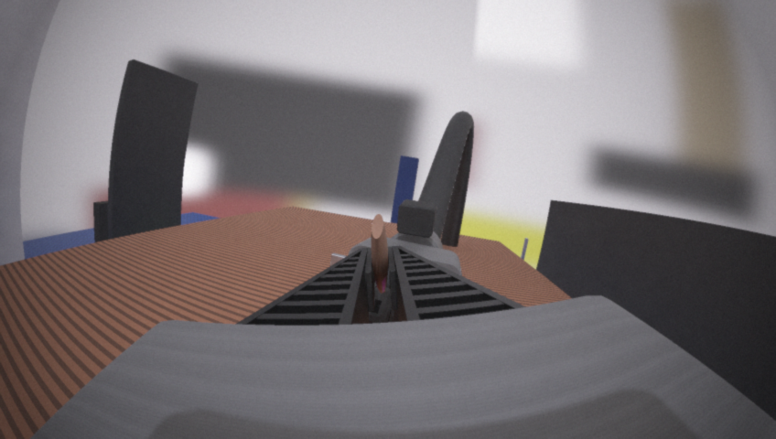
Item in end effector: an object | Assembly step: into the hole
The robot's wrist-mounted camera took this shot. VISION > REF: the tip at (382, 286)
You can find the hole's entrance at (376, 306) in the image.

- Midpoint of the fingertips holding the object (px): (381, 263)
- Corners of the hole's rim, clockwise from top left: (375, 299), (382, 300), (377, 313), (370, 311)
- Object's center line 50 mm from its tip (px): (377, 227)
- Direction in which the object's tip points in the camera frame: [0.02, 0.59, 0.81]
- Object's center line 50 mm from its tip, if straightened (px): (379, 216)
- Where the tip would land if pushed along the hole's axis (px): (383, 298)
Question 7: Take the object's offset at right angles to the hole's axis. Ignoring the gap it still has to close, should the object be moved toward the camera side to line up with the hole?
Yes
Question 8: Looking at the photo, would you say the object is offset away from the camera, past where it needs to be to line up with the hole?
Yes
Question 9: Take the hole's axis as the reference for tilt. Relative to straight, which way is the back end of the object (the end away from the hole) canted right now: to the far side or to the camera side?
Camera side
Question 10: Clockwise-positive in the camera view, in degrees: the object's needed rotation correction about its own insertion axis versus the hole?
12°
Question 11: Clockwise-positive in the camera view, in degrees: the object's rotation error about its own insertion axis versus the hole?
-12°
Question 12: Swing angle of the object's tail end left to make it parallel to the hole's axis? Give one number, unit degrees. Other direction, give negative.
-1
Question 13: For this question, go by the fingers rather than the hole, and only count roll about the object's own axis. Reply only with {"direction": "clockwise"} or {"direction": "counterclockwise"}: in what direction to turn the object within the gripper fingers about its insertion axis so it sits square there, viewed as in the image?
{"direction": "counterclockwise"}
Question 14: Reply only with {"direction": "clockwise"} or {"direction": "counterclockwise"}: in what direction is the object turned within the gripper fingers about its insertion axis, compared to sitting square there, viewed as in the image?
{"direction": "clockwise"}
